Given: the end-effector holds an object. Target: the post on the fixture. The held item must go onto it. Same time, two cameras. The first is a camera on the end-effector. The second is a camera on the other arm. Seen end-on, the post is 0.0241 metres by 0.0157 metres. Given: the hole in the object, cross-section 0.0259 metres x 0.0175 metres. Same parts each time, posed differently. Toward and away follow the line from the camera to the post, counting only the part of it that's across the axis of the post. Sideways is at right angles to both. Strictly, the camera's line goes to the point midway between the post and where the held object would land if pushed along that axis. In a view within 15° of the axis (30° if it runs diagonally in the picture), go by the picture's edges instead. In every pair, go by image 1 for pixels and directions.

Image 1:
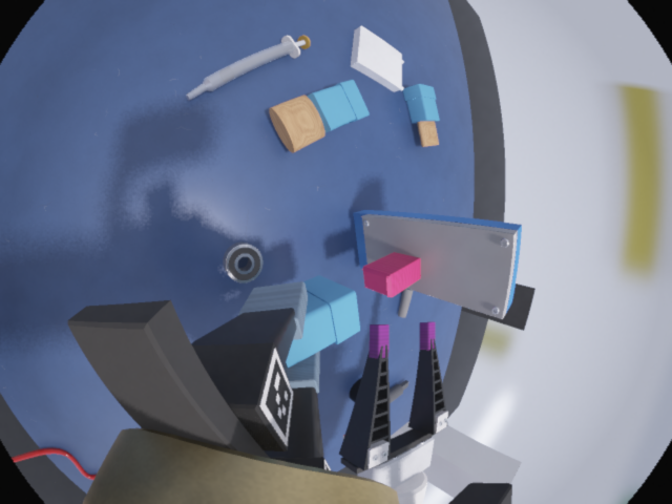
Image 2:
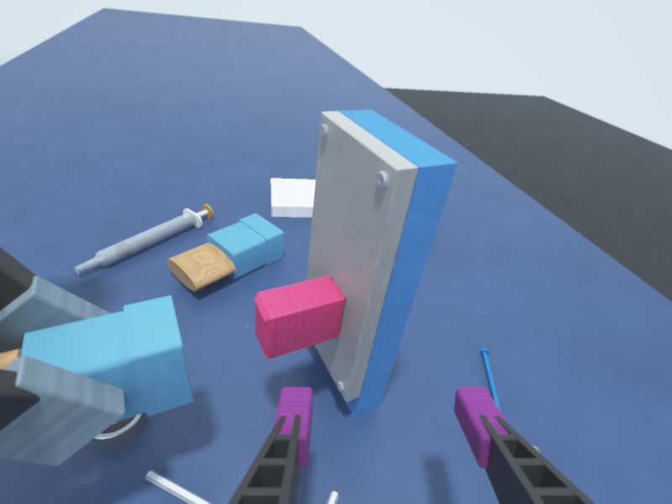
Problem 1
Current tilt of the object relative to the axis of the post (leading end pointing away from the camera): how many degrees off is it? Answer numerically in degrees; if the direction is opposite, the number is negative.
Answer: 0
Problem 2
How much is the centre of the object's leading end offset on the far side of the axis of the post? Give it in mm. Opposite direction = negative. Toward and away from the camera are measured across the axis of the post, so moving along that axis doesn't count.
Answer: 0.0
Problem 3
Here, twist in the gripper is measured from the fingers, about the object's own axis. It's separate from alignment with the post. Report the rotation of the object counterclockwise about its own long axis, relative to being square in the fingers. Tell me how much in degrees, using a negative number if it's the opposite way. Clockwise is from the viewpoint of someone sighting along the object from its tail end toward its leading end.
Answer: 0
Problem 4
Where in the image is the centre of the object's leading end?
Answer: (338, 301)
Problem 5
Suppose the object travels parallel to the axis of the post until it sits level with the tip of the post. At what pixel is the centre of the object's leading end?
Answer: (375, 282)
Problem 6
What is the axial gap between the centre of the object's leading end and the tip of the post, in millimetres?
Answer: 29.2

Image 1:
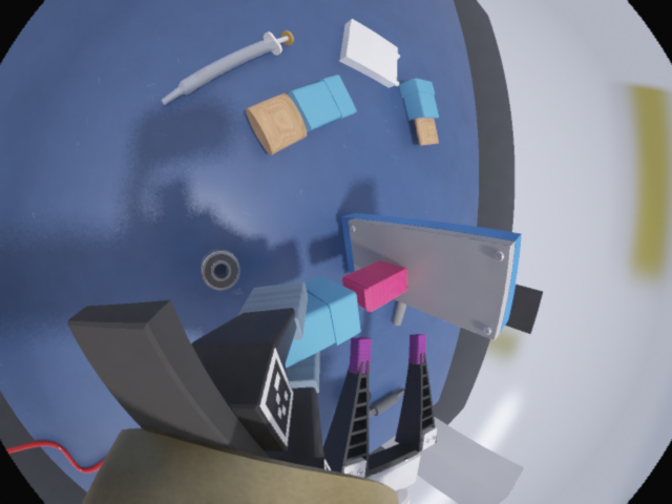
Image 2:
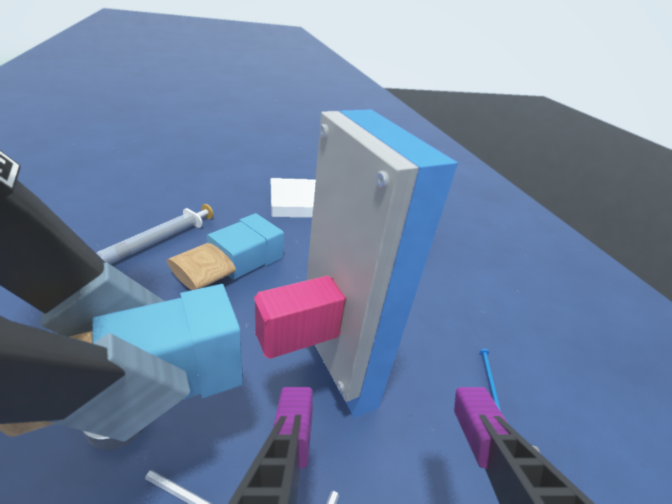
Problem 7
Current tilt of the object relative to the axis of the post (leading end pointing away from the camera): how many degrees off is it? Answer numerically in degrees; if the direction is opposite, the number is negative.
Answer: 0
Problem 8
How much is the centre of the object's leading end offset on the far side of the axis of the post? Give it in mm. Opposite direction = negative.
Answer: -0.1
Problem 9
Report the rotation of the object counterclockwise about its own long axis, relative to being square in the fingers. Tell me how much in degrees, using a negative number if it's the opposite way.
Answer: 0
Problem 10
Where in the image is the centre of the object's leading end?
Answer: (339, 302)
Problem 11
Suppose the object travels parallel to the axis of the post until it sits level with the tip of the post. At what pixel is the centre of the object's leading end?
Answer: (354, 295)
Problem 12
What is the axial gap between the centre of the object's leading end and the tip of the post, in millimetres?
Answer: 10.6

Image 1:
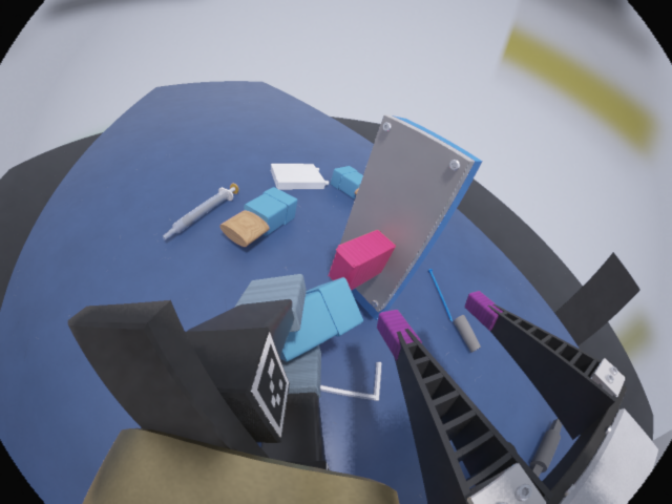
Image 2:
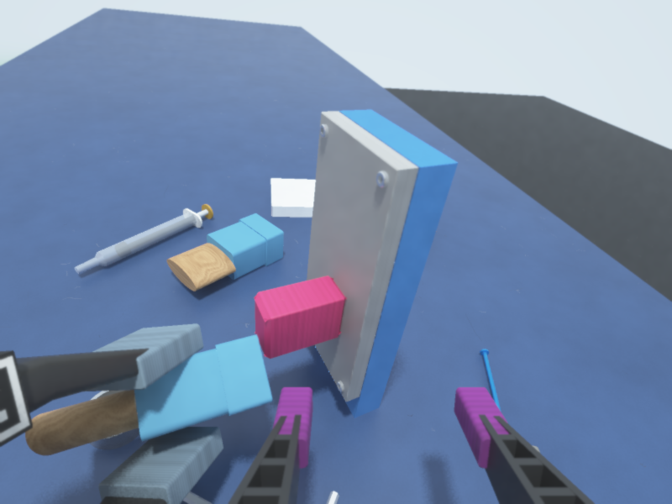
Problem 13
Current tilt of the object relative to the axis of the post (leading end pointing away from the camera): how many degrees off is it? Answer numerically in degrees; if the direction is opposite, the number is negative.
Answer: -3
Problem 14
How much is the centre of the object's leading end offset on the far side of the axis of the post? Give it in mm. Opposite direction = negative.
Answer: 12.1
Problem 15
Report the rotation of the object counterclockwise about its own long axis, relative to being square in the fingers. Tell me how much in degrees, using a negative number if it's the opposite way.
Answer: 26
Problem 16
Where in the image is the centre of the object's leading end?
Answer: (338, 302)
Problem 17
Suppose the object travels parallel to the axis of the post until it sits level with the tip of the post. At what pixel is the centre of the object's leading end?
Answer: (341, 300)
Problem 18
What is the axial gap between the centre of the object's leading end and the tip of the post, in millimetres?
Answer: 2.3

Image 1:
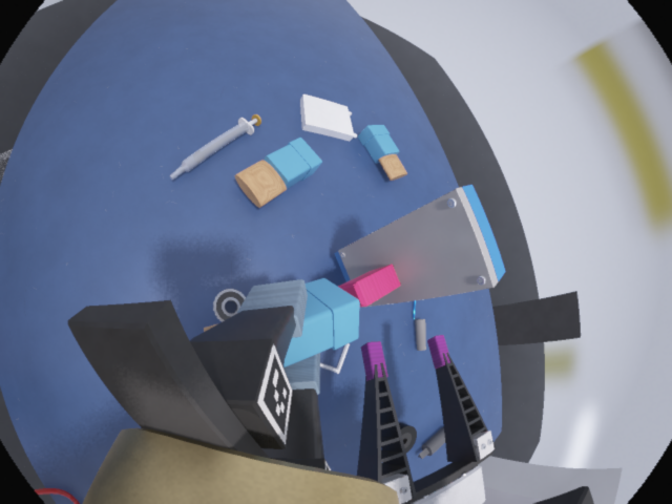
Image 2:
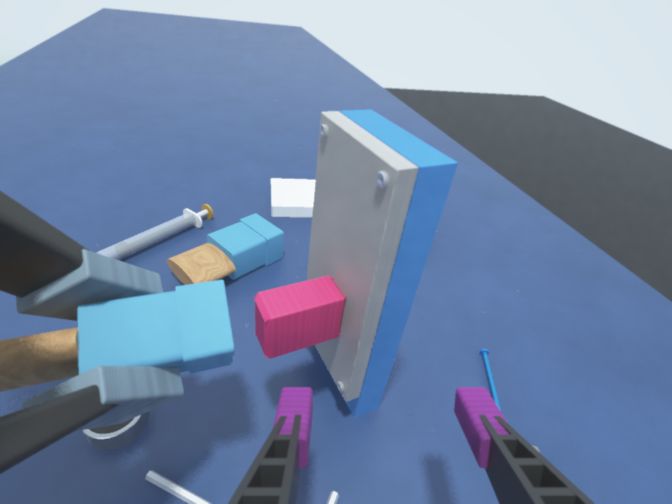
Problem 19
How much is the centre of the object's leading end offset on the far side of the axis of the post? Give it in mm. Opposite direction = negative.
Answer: -7.6
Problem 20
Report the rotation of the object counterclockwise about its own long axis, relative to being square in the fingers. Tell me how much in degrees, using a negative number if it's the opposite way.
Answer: -5
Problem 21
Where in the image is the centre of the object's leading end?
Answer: (340, 307)
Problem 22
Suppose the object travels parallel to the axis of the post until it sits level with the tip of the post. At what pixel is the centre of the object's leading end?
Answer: (356, 298)
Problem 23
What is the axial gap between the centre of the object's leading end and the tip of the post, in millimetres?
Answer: 12.5

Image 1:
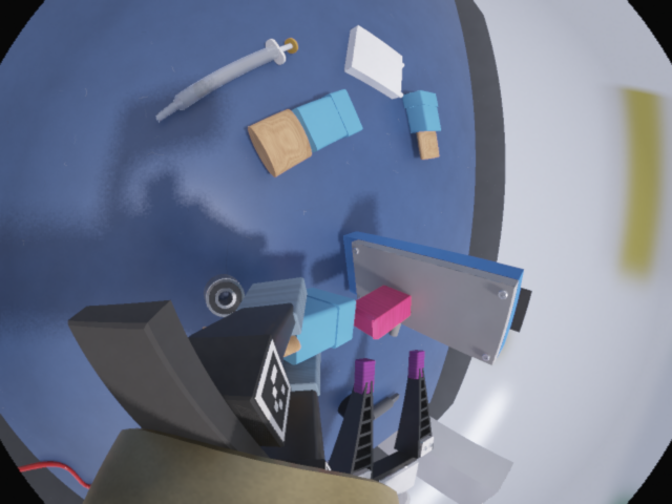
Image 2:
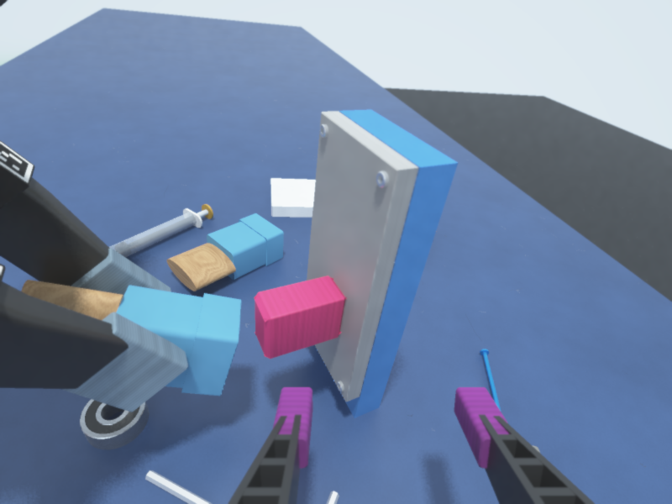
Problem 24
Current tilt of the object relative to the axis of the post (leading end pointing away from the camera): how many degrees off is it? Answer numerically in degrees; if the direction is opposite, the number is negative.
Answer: 24
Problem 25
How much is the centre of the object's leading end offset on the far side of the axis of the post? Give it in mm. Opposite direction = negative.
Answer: 6.9
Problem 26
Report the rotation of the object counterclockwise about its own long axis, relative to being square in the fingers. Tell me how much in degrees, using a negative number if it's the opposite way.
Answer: -3
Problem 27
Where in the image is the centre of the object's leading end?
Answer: (330, 312)
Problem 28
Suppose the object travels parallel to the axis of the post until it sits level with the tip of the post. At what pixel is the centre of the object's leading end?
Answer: (344, 305)
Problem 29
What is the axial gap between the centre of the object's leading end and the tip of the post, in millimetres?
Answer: 10.5

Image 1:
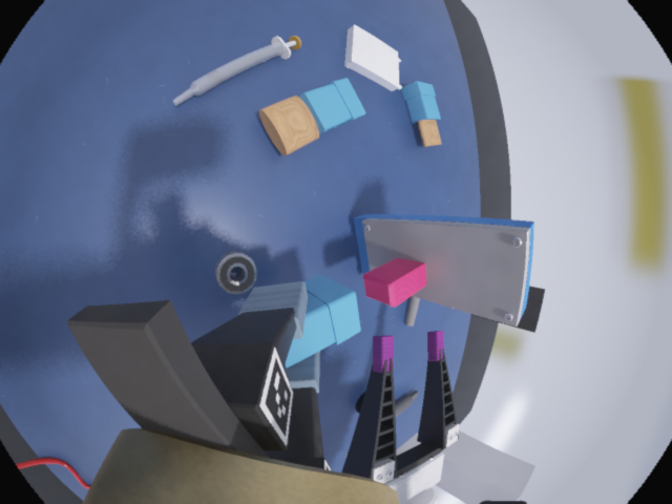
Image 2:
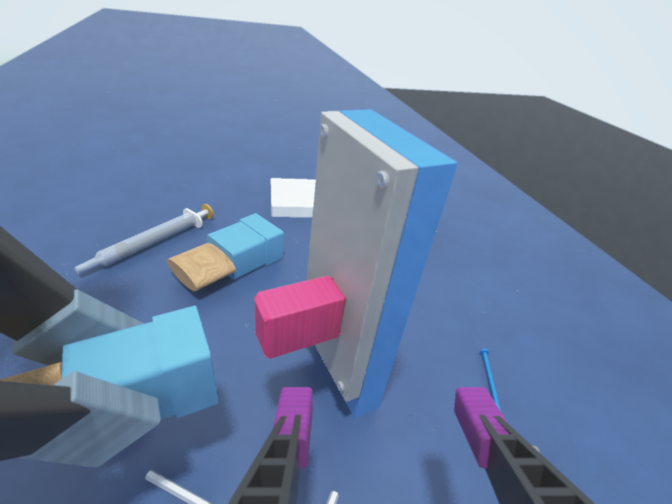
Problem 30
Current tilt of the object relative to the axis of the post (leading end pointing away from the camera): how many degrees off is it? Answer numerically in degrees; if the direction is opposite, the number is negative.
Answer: -2
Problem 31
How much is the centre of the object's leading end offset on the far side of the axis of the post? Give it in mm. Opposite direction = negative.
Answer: 6.5
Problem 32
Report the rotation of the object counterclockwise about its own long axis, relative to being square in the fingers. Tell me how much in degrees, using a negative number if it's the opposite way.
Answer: 0
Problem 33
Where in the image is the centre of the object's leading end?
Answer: (339, 301)
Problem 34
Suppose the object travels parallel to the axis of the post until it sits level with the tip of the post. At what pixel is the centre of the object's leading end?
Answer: (366, 287)
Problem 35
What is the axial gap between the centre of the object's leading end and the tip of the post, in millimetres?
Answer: 20.8
